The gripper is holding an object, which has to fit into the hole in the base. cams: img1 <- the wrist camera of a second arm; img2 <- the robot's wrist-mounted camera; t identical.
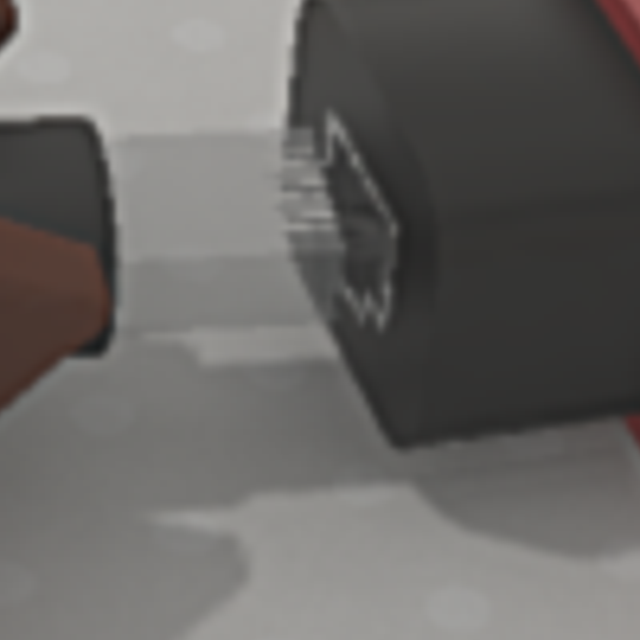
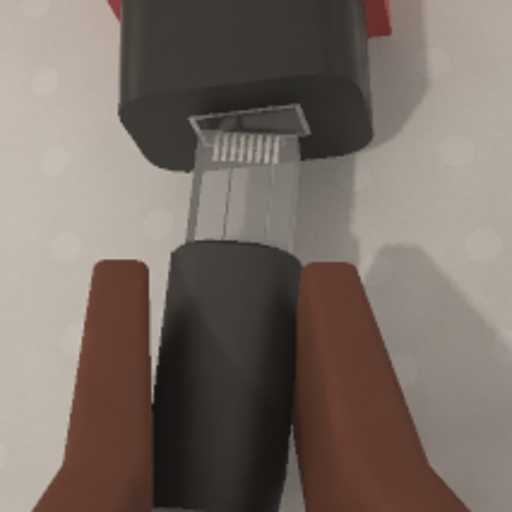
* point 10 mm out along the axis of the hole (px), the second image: (252, 202)
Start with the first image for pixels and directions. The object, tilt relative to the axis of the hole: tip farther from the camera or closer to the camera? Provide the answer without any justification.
closer
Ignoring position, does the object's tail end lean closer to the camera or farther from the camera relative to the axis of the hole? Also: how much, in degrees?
5 degrees farther
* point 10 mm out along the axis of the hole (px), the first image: (212, 238)
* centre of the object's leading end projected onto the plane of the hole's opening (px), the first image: (356, 220)
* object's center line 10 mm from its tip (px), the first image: (175, 232)
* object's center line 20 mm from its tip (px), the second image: (233, 302)
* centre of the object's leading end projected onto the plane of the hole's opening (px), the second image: (249, 126)
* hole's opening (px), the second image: (250, 125)
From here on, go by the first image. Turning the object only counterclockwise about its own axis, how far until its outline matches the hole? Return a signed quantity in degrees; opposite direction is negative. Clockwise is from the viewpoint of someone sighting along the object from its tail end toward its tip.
7
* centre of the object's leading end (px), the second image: (250, 142)
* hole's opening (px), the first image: (357, 219)
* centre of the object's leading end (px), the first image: (326, 224)
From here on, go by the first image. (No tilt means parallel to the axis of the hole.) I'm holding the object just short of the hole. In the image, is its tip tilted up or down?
Down
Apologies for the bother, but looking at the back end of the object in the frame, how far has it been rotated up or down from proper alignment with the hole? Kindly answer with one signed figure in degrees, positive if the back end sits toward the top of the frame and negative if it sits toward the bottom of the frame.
+4°
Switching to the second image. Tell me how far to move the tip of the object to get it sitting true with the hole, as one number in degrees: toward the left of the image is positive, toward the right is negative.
7°
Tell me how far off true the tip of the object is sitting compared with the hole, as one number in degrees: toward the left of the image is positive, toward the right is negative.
-7°
